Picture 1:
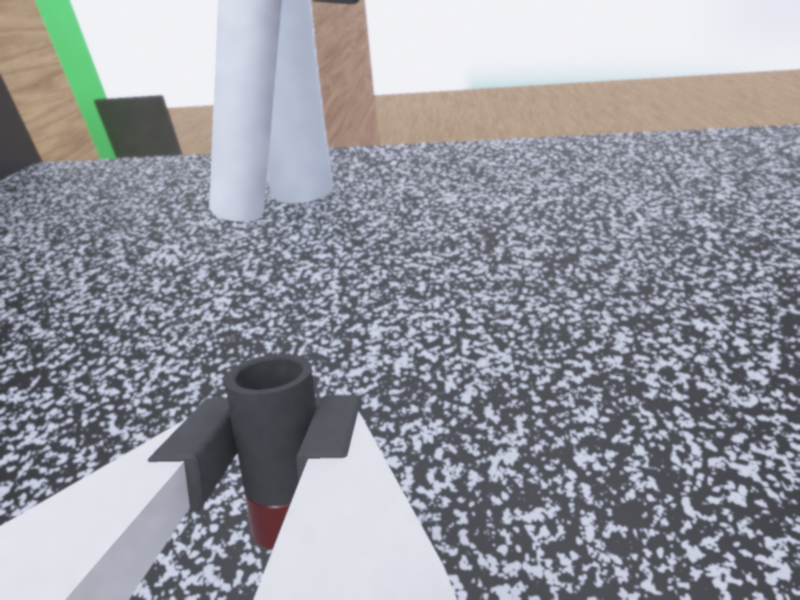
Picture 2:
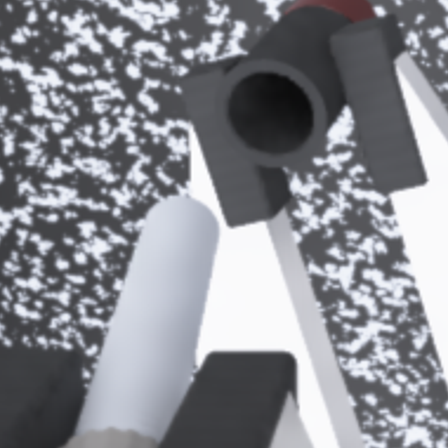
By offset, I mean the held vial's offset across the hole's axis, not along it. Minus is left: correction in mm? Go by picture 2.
0.8 mm
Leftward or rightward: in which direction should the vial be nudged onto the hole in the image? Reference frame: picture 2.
Rightward
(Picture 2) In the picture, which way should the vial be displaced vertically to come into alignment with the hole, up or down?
Up
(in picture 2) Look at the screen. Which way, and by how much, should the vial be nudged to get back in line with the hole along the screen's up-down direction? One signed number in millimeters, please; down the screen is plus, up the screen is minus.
-1.3 mm
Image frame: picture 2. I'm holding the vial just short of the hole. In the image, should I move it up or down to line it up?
up
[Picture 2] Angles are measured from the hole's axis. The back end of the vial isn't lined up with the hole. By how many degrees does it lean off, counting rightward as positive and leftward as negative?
+14°
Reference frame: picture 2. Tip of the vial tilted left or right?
Left
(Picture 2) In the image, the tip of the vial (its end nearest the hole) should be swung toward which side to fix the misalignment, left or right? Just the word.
right
